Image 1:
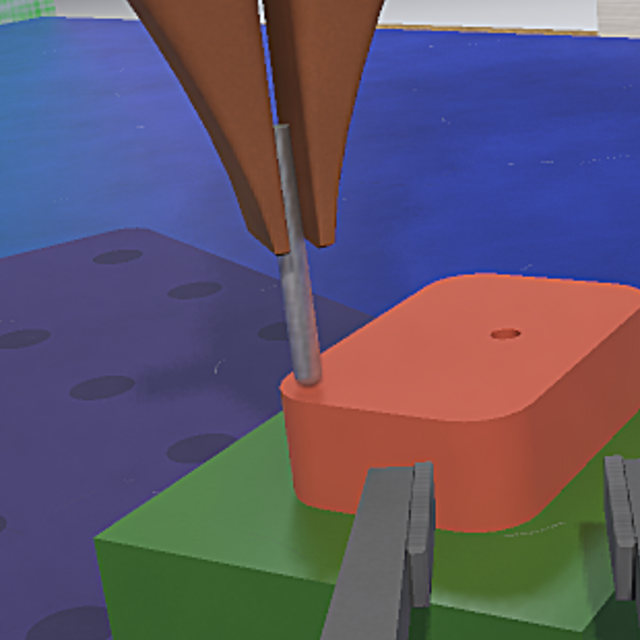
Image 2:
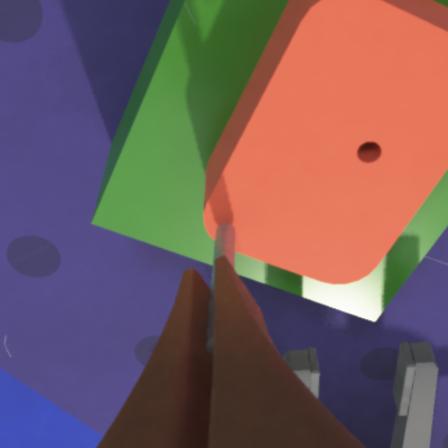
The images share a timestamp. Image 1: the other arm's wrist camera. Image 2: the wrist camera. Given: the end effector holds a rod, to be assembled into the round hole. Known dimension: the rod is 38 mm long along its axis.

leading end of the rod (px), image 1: [309, 385]
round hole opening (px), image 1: [505, 333]
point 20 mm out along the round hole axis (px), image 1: [495, 211]
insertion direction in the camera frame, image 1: [0.07, 0.93, 0.35]
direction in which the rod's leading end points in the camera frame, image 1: [0.09, 0.96, 0.28]
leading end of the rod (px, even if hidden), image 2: [226, 227]
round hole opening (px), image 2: [369, 152]
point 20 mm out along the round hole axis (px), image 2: [385, 210]
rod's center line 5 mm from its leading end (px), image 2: [225, 240]
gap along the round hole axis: 0 mm
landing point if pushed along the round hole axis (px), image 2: [226, 226]
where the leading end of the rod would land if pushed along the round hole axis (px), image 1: [309, 386]

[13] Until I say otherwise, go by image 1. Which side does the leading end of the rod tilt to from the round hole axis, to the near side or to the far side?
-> near side

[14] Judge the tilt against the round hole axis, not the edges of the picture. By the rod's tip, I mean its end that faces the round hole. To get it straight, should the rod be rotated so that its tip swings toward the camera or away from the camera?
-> Away from the camera

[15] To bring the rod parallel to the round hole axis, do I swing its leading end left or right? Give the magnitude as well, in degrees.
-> 1° left

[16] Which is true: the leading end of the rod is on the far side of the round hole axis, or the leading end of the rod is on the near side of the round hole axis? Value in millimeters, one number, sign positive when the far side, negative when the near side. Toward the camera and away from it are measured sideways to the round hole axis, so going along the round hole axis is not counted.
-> -14
